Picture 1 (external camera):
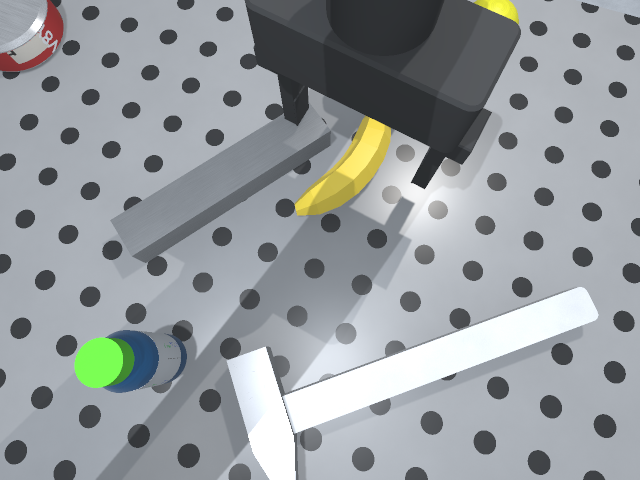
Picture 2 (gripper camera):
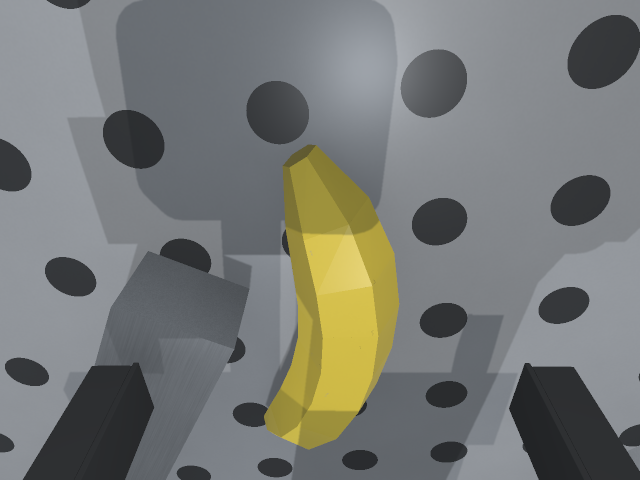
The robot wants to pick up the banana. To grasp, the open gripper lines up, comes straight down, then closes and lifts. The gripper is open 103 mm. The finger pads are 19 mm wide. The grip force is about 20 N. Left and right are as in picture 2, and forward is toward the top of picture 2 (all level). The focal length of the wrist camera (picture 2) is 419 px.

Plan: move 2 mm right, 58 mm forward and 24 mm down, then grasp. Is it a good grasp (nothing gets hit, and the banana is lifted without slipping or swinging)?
No
